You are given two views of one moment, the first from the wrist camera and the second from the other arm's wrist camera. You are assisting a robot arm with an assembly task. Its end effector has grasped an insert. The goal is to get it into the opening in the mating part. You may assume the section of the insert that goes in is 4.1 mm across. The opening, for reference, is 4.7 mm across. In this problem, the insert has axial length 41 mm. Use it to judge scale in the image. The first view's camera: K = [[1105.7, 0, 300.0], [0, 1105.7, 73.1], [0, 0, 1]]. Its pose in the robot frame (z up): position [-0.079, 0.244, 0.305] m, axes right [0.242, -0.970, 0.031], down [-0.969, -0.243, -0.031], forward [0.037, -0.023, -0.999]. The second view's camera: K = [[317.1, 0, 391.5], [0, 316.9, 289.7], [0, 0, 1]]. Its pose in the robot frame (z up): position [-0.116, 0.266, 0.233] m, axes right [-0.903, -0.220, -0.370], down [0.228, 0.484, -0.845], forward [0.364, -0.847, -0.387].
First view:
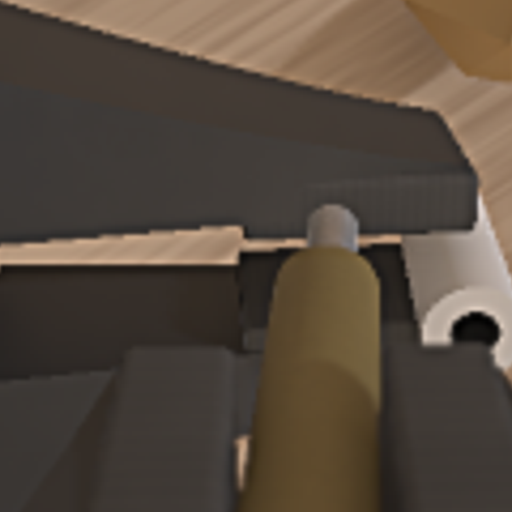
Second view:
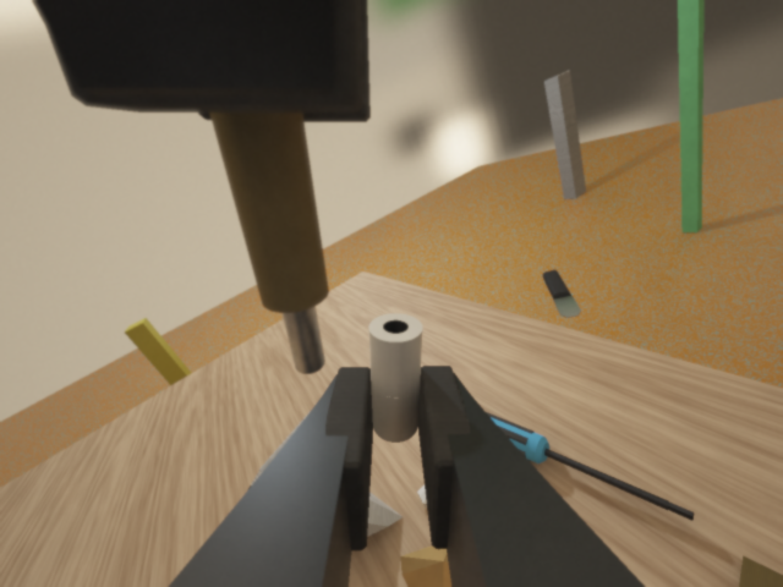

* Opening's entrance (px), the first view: [474, 334]
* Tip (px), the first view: [332, 225]
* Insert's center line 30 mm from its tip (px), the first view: [314, 450]
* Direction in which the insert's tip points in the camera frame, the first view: [0.06, -0.31, 0.95]
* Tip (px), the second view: [310, 364]
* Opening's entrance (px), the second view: [395, 326]
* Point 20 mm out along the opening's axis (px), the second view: [395, 214]
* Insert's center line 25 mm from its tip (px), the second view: [271, 175]
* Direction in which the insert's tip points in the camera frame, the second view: [0.03, 0.87, 0.50]
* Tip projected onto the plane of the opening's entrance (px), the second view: [312, 376]
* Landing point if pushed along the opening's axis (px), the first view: [331, 213]
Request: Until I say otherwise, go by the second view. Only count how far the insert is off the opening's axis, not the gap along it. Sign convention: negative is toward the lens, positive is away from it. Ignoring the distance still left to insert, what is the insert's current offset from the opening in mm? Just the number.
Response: -11.7
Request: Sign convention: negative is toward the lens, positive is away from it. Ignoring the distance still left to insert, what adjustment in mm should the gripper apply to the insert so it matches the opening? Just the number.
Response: 11.7
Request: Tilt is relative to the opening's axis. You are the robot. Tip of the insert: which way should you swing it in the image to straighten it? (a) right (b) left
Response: b
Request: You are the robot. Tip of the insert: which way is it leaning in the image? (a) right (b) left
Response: a
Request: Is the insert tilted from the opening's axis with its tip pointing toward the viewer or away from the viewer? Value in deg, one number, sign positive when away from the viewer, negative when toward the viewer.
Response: 4
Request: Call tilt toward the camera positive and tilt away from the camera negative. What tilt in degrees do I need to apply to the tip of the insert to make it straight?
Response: +4°
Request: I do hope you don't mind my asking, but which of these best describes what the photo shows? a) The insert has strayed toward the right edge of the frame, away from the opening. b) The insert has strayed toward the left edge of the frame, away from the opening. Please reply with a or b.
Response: b
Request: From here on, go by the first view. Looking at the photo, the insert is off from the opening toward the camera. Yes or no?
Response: Yes
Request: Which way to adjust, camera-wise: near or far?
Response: Far.
